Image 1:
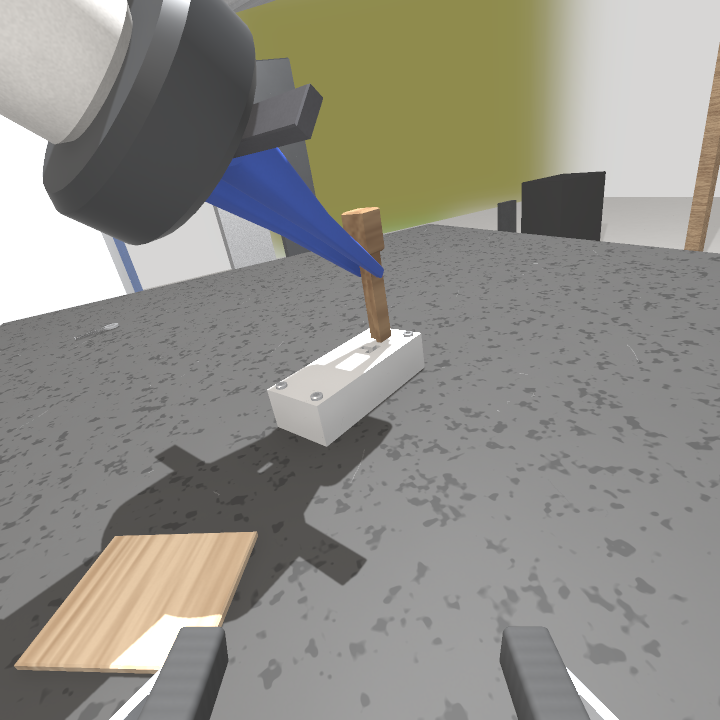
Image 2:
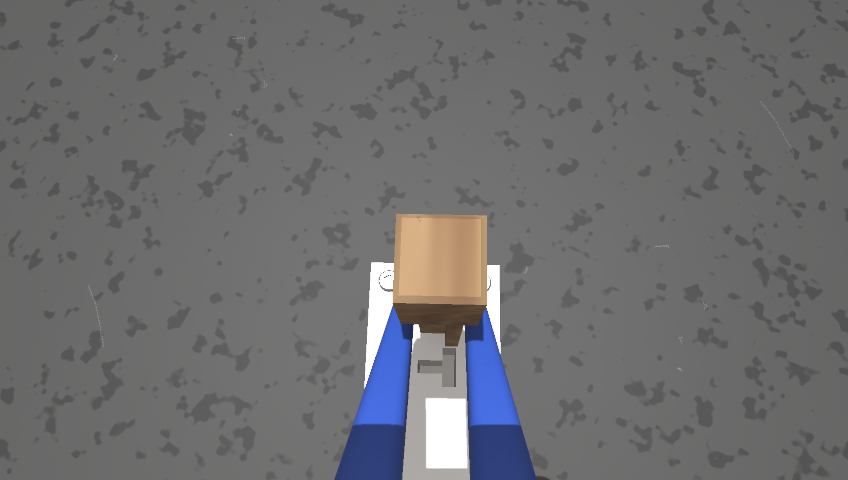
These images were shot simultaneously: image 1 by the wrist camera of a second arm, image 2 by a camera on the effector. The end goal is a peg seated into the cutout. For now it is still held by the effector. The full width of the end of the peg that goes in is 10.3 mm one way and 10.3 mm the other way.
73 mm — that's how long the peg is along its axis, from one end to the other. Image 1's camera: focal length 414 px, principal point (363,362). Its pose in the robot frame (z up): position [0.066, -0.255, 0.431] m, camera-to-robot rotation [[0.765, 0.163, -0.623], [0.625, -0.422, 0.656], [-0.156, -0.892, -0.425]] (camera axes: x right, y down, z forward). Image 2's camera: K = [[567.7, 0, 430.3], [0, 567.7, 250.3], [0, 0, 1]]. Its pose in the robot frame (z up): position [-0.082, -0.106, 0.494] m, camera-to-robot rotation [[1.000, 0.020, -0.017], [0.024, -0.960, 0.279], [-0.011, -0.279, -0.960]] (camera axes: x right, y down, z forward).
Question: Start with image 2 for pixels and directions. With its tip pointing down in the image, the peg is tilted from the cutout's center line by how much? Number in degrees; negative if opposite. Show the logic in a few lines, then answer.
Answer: Tip at (439,327)
50 mm back along its center line: (439,288)
If it were straight, that would be at (439,288)
The difference has a component of 0.0 px down in the image
At about 5.11 px/mm, that's 0.0 / 5.11 = 0.0 mm
Its tail end leans asin(0.0 / 50) = 0° that way
Answer: 0
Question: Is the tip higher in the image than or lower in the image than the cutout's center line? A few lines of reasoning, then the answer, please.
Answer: Tip at (439,327), cutout at (436,366)
Gap along the axis ≈ 2.0 mm
Pushed straight in, it lands at (439,328)
Its miss has a component of 38.5 px up in the image
Scale that way ≈ 3.64 px/mm
Offset = 38.5 / 3.64 = 10.6 mm
Answer: higher
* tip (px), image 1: (379,338)
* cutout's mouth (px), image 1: (368,348)
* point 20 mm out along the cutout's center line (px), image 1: (363,315)
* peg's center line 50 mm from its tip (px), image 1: (366,253)
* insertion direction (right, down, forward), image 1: [0.16, 0.89, 0.43]
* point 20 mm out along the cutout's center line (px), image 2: (436,360)
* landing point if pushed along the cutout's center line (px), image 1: (380,341)
